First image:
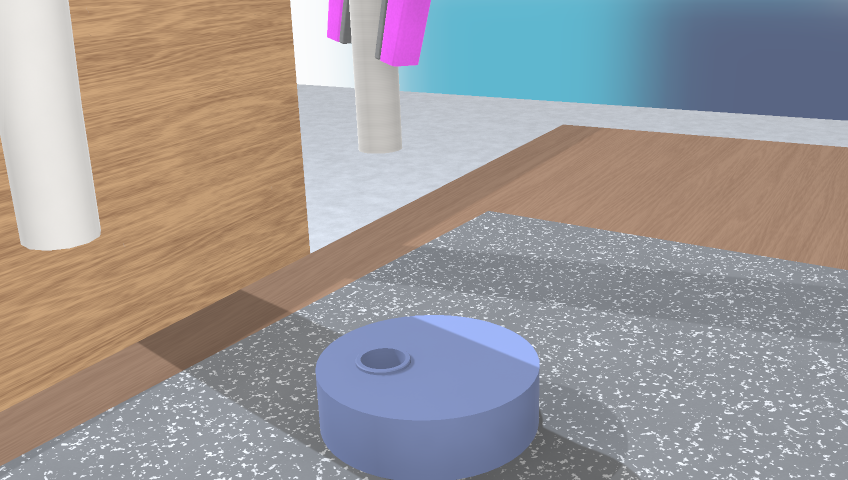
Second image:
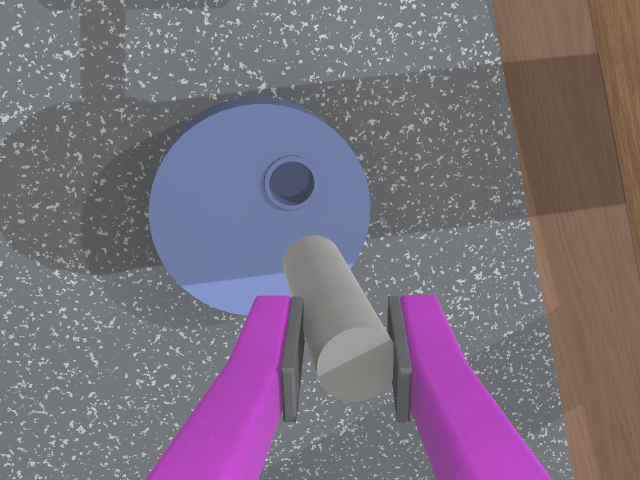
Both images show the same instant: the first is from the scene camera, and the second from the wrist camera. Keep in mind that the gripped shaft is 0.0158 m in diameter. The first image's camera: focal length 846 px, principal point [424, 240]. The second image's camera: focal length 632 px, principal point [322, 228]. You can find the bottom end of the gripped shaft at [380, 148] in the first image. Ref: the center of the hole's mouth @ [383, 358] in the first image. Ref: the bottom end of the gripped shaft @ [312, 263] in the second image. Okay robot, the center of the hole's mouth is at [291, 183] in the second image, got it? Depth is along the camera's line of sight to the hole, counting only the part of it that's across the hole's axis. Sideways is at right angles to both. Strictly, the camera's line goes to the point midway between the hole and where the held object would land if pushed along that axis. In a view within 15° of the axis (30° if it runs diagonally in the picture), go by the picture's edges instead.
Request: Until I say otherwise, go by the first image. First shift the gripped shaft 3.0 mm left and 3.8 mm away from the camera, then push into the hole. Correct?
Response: Yes. It's already straight, so go ahead.
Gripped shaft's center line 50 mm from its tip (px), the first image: [372, 5]
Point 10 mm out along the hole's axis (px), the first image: [381, 335]
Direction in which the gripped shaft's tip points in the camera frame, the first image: [0.04, 0.95, 0.32]
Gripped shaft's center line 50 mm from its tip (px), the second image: [353, 355]
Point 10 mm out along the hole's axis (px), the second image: [295, 190]
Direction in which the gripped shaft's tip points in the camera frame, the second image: [-0.18, -0.31, 0.93]
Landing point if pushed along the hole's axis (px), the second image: [279, 184]
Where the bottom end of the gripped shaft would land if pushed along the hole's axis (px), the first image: [390, 362]
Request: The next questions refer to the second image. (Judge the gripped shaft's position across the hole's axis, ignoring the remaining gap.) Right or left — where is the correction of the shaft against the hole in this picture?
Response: Right
